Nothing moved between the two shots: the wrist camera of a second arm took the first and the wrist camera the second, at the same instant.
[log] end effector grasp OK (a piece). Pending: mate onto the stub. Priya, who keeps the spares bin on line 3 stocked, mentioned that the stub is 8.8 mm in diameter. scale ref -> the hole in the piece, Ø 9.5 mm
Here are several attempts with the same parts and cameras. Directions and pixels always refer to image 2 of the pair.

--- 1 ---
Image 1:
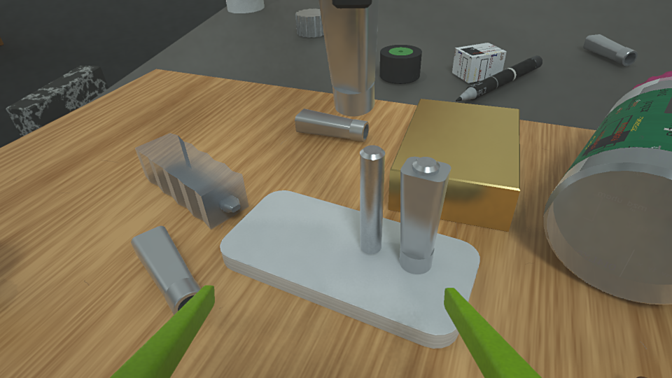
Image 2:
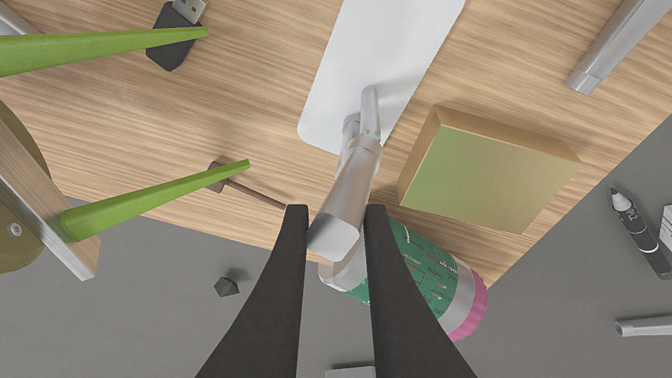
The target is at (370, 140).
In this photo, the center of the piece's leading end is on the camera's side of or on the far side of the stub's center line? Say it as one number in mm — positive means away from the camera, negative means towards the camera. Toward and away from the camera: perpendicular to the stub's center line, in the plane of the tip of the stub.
-6
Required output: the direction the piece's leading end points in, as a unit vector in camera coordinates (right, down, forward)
[0.27, -0.58, 0.77]

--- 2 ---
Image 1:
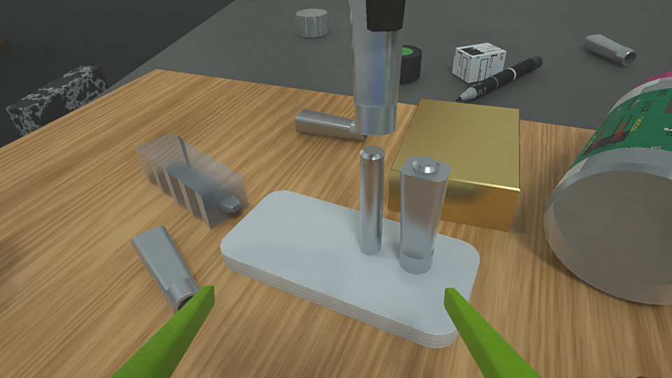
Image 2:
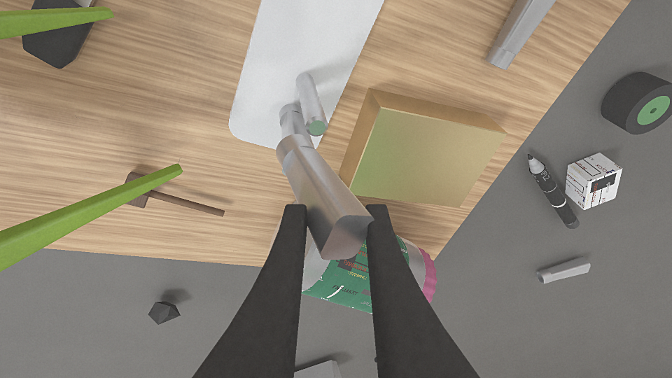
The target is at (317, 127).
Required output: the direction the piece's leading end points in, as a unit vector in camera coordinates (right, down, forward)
[-0.40, -0.58, 0.71]
